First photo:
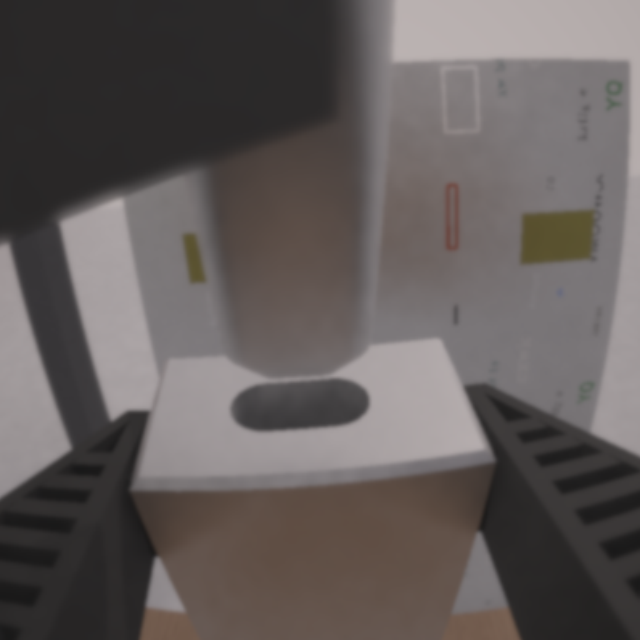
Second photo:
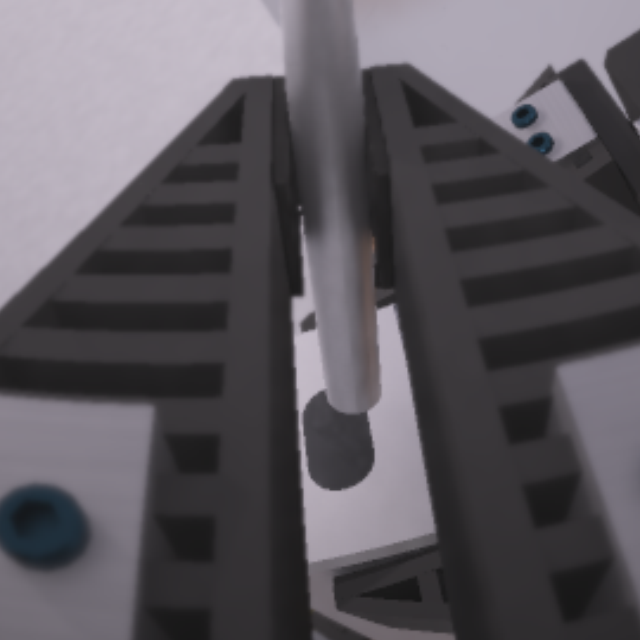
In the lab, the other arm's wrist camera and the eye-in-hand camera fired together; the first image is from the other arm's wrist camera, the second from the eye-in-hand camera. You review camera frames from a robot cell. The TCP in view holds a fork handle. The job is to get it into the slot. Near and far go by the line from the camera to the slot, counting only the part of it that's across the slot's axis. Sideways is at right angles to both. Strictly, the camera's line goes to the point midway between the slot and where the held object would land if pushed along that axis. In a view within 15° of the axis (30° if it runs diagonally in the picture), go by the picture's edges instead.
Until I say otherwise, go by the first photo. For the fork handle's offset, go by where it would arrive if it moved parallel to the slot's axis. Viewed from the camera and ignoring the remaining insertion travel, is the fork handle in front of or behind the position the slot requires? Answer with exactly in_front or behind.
in_front

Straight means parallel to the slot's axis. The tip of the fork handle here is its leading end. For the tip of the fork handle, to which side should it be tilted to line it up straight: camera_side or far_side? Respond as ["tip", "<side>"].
["tip", "camera_side"]

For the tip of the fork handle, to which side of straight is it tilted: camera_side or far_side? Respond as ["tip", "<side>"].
["tip", "far_side"]

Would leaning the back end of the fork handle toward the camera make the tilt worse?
Yes
